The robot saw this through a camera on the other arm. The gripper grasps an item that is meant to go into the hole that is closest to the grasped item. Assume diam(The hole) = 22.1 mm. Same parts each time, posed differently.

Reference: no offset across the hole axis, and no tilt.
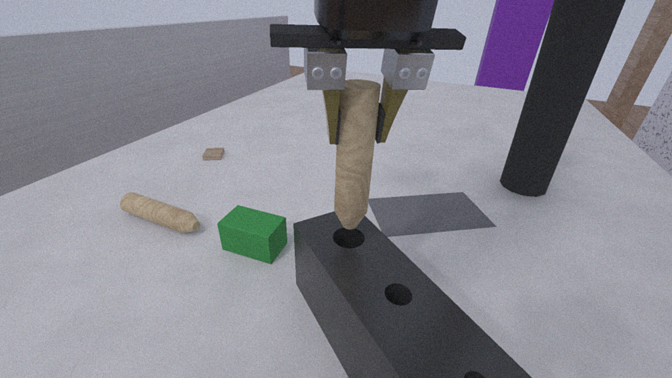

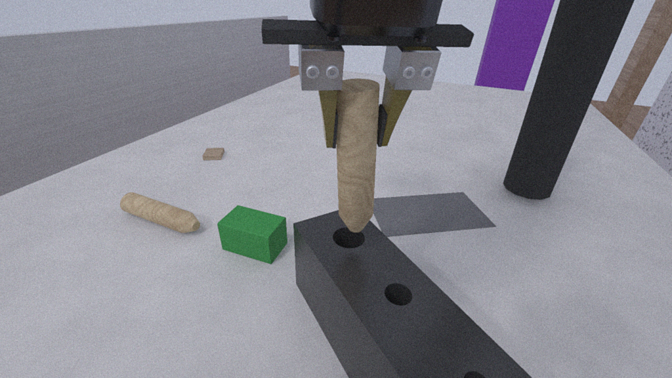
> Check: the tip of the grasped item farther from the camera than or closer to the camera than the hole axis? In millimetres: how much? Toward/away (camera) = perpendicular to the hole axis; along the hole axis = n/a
closer, 5 mm
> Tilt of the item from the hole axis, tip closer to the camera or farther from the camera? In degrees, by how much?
farther, 4 degrees
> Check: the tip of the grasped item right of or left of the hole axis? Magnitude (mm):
right, 4 mm
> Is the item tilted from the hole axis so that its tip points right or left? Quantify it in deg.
right, 3 degrees
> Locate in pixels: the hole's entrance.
(348, 237)
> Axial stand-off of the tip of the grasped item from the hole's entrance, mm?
14 mm
